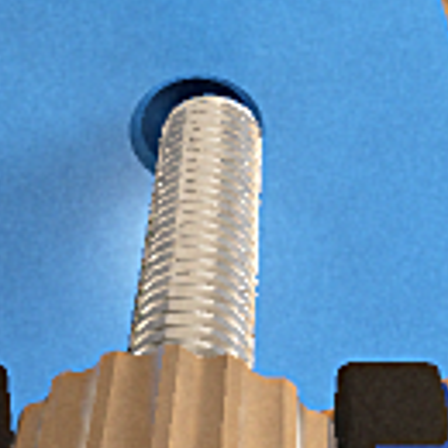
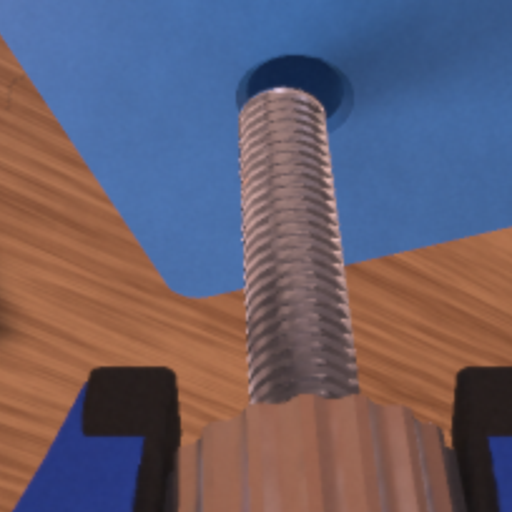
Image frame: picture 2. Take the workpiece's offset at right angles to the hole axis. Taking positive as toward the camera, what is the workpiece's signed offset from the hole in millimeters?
-0.9 mm
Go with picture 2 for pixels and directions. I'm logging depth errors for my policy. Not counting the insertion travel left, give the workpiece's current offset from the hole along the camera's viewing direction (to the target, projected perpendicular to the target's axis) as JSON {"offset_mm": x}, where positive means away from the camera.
{"offset_mm": 0.9}
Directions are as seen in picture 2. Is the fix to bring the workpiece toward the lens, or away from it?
Toward the lens, 0.9 mm.
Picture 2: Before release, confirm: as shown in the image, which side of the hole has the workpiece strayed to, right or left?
Left
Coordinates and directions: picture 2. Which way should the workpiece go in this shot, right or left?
It should go right.
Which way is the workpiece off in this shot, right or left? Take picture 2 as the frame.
It's off to the left.
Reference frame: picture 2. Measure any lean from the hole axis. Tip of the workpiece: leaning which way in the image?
Left
